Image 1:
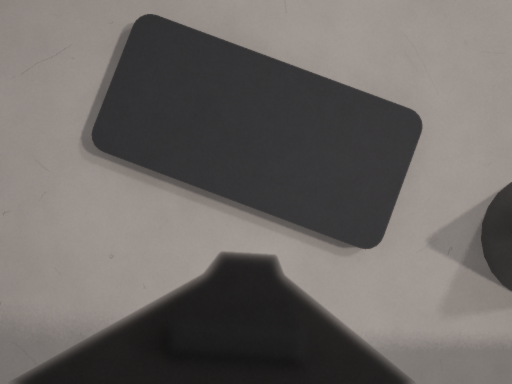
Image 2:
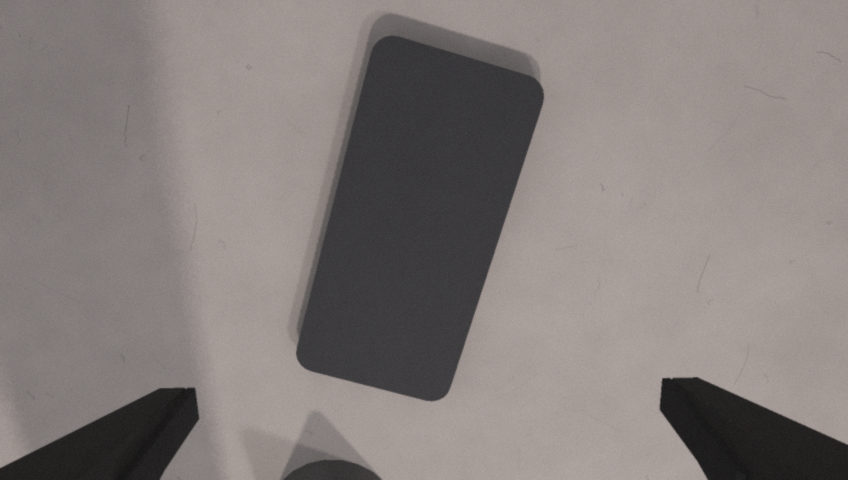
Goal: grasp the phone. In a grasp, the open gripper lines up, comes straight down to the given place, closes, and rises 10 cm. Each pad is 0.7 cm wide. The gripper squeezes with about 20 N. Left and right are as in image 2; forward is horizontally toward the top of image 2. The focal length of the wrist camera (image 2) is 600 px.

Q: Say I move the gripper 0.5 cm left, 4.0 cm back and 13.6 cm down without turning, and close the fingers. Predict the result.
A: A finger hits the phone on the way in.

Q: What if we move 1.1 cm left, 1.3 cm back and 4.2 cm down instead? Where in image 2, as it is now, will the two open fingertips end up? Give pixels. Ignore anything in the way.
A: (217, 366) and (555, 359)
